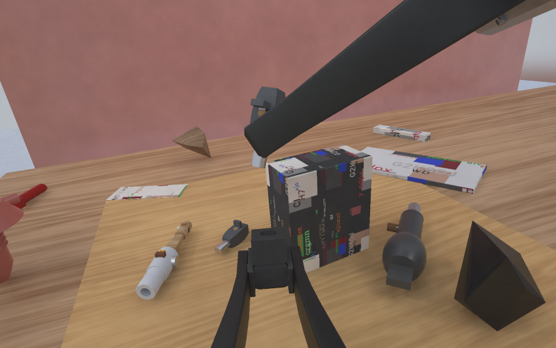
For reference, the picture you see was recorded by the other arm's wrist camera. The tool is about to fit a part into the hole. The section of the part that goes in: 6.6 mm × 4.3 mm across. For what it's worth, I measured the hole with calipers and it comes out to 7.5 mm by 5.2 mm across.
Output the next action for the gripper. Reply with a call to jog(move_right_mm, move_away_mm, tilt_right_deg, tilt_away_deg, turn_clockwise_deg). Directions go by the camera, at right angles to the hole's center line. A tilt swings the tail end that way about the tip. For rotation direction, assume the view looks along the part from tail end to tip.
jog(2.2, -4.9, -16, -7, -32)

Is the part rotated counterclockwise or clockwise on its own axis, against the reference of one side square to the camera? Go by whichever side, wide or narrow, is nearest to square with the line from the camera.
Clockwise

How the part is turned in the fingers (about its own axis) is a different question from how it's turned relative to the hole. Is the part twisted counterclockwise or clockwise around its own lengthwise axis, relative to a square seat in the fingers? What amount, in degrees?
Hard to tell from this view: probably between 44° clockwise and 13° clockwise. A closer look or another angle would help.
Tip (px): (257, 166)
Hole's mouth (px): (267, 233)
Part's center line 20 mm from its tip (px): (267, 120)
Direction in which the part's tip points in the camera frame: [-0.20, 0.98, 0.07]
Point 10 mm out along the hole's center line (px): (266, 211)
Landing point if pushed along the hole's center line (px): (262, 229)
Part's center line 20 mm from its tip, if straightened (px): (254, 119)
